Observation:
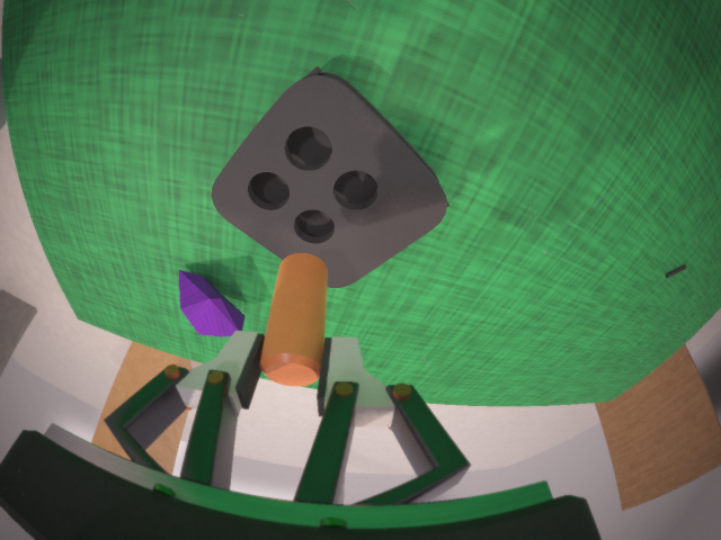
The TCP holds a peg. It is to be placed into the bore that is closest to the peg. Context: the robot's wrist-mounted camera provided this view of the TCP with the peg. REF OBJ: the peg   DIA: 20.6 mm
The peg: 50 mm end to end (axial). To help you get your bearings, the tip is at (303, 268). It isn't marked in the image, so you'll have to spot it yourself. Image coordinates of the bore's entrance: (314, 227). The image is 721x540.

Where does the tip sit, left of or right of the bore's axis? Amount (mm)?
Left, 0.7 mm
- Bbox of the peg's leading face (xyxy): [284, 253, 323, 282]
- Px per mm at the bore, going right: 2.0
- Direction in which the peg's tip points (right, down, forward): [-0.02, -0.68, 0.74]
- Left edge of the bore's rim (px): (294, 223)
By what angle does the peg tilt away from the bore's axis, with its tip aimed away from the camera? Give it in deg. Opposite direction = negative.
+1
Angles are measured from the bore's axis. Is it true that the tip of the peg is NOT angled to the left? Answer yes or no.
no
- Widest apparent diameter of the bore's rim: 41 px
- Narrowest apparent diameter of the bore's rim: 33 px
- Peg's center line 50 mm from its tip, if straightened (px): (283, 374)
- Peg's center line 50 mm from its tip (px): (291, 374)
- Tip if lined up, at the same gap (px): (305, 270)
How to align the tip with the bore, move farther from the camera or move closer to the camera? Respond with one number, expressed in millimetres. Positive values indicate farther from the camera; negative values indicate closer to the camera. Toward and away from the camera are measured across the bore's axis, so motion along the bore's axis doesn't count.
+0.6
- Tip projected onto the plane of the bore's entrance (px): (313, 225)
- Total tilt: 3°
